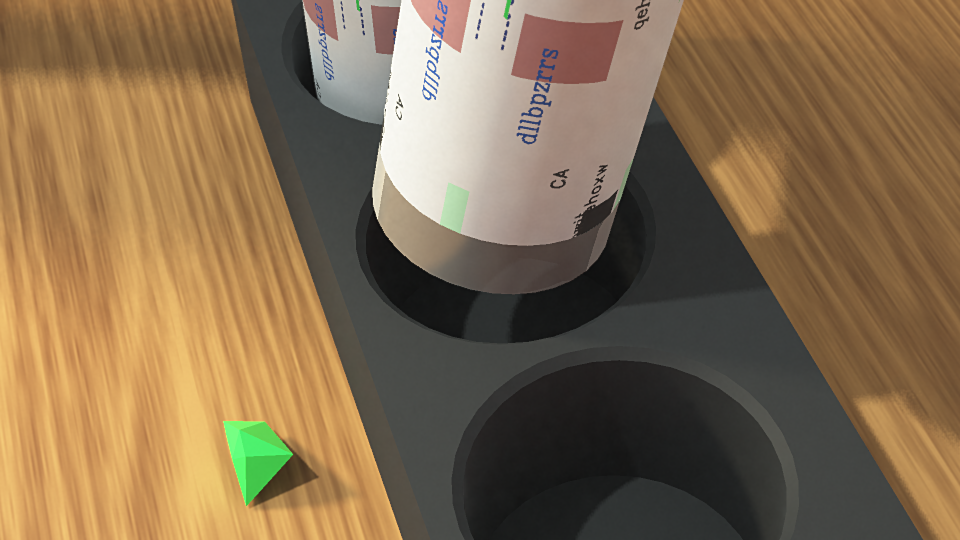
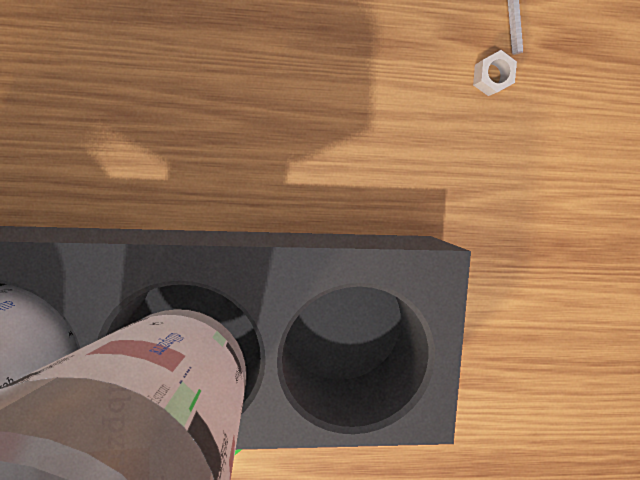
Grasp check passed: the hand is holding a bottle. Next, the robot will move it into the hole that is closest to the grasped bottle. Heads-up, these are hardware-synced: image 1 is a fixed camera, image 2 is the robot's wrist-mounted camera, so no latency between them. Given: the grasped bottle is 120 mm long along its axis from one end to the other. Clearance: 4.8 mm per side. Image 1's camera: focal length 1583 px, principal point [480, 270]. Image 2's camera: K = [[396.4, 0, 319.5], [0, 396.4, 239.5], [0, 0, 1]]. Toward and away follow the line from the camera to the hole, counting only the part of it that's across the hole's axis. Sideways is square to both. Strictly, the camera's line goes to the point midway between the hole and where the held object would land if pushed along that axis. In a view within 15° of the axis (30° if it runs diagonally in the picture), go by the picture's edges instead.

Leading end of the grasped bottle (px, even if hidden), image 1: [490, 210]
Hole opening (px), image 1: [505, 228]
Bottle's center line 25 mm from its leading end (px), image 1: [511, 122]
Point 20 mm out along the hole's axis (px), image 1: [502, 161]
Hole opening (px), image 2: [181, 361]
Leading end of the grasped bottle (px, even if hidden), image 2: [177, 377]
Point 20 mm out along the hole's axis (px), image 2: [166, 388]
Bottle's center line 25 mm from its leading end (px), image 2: [159, 401]
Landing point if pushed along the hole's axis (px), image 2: [181, 369]
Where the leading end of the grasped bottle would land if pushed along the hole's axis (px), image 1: [491, 231]

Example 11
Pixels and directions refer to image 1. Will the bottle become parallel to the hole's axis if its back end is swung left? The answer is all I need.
Yes

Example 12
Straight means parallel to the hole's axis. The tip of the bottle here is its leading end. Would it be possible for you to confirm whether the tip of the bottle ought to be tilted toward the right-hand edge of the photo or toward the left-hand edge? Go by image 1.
It ought to be tilted toward the right-hand edge.

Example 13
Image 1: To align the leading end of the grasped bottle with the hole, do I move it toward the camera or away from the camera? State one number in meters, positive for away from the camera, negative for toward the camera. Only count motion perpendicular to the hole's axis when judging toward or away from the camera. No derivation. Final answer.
+0.0008

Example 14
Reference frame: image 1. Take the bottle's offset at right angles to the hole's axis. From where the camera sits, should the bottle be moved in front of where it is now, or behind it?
behind

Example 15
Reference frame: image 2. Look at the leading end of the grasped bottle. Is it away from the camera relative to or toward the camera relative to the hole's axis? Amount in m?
0.0027 m away

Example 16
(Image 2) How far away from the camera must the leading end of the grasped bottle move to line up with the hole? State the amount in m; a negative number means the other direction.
-0.0027

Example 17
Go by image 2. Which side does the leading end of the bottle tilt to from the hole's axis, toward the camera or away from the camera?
Away
